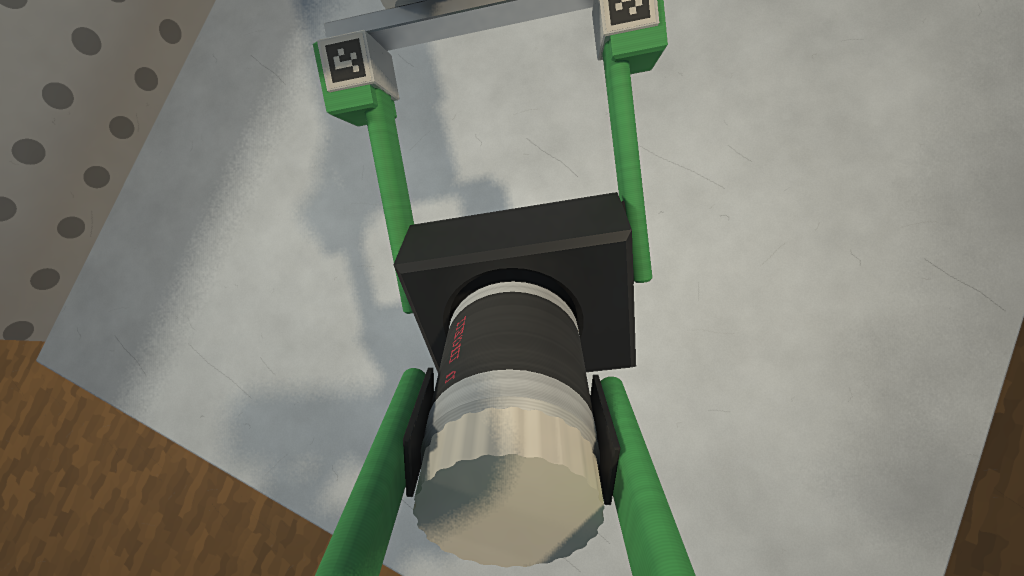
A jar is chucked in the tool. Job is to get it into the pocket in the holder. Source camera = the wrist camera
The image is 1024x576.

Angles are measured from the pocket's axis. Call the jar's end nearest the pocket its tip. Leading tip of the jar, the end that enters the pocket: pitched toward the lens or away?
Away
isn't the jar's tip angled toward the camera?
no
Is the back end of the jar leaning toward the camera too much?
Yes
